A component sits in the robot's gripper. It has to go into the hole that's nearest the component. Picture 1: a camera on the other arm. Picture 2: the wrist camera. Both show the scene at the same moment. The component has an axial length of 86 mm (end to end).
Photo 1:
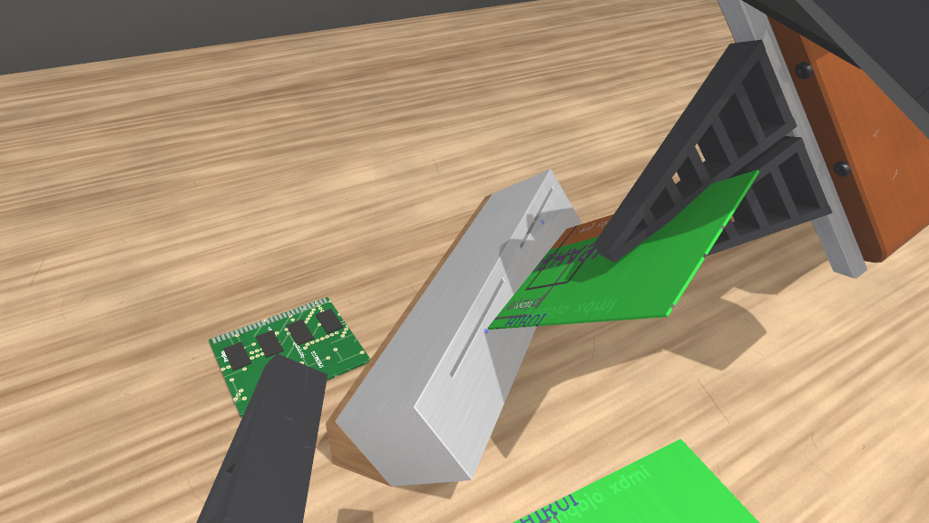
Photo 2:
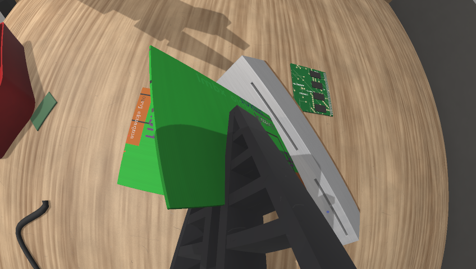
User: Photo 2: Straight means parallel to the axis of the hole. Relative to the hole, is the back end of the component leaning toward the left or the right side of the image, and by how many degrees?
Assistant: Toward the left side, 8 degrees

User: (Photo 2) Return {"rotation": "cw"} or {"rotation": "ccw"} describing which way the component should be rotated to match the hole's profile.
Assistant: {"rotation": "cw"}

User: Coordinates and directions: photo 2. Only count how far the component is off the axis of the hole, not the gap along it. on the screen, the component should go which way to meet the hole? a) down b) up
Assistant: b

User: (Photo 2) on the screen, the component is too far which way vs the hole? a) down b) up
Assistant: a

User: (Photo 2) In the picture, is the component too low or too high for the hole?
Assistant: It's too low in the picture.

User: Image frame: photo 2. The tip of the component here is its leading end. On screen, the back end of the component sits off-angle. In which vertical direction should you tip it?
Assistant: Down

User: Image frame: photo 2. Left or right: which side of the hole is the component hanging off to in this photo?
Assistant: right

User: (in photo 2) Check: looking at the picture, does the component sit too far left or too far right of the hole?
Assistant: Too far right
